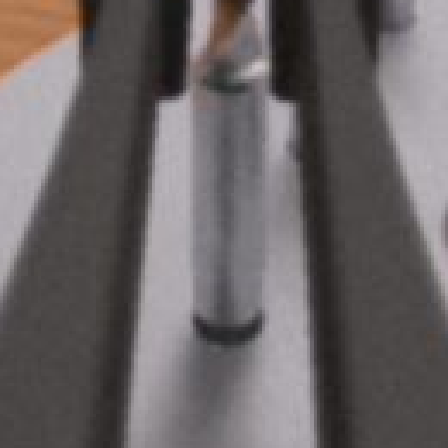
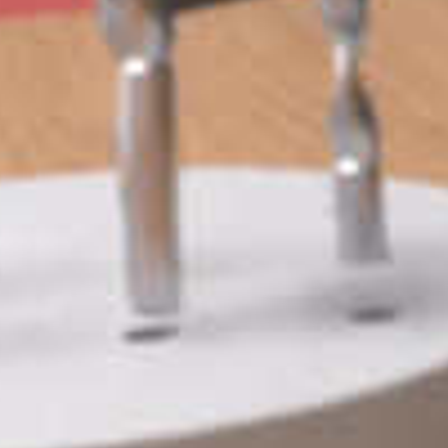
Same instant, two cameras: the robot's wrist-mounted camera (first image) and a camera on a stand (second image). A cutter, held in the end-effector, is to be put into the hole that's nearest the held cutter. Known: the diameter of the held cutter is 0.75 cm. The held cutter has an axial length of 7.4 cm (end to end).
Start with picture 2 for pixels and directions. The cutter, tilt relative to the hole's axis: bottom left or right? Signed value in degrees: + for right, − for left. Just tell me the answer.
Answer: -5.2
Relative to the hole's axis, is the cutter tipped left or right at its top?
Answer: Right
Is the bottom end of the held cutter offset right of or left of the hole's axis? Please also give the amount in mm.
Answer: Right, 1.0 mm
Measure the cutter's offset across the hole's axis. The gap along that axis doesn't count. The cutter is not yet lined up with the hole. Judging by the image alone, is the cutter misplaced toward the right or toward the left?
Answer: Toward the right
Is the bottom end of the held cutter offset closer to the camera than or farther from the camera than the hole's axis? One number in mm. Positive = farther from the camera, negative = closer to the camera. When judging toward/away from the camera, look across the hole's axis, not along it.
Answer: 0.3
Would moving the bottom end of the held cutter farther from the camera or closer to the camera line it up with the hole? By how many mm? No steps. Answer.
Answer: Closer, 0.3 mm
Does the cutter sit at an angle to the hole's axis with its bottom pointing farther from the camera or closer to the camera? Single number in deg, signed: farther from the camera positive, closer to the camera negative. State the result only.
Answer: -1.3
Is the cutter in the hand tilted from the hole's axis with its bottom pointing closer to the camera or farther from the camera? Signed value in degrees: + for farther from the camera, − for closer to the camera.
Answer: -1.3
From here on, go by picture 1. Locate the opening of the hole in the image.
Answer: [228, 317]
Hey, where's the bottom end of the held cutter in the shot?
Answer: [228, 303]
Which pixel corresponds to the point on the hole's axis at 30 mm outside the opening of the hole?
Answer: [231, 87]
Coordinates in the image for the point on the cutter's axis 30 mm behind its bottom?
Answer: [229, 86]
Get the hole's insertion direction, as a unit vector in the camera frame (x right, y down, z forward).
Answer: [-0.01, 0.89, 0.45]
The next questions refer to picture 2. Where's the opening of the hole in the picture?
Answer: [150, 333]
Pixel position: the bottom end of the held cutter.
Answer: [154, 311]
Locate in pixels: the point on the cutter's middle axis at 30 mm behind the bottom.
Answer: [147, 84]
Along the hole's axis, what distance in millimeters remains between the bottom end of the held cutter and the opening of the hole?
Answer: 3.0 mm
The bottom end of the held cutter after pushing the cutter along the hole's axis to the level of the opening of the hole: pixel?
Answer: [157, 332]
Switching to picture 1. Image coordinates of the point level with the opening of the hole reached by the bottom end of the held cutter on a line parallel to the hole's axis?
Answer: [227, 324]
